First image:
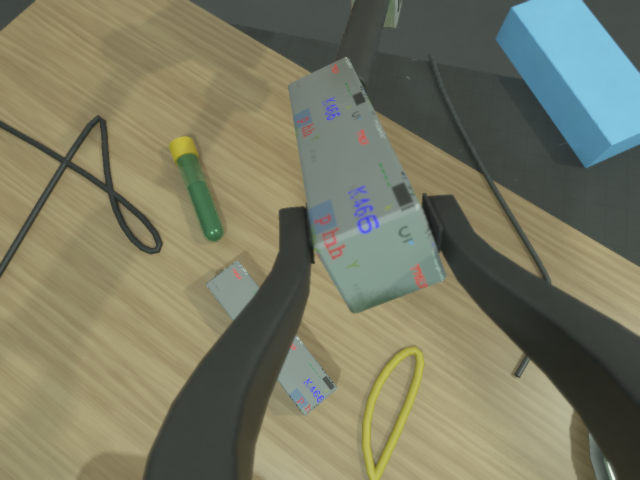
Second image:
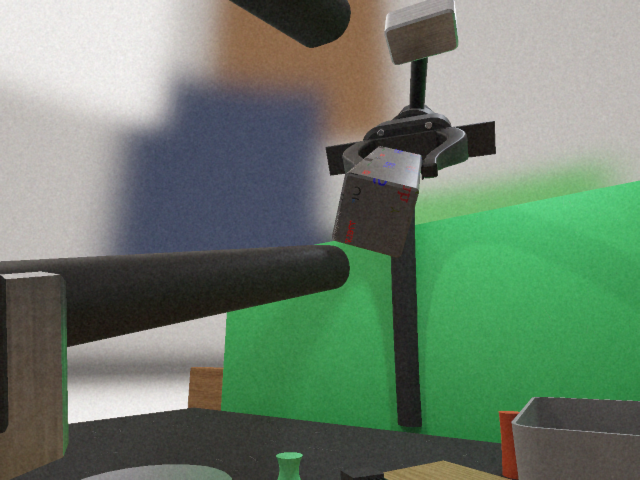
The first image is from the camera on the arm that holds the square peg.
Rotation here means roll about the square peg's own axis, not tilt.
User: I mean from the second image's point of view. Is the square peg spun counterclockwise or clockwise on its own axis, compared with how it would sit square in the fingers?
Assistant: Clockwise
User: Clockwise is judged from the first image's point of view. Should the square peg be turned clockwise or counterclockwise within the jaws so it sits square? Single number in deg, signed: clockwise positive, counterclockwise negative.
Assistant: +21
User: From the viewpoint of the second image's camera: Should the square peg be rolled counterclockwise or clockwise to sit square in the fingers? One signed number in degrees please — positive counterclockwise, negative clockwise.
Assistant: +21
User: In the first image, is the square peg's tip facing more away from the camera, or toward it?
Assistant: Away
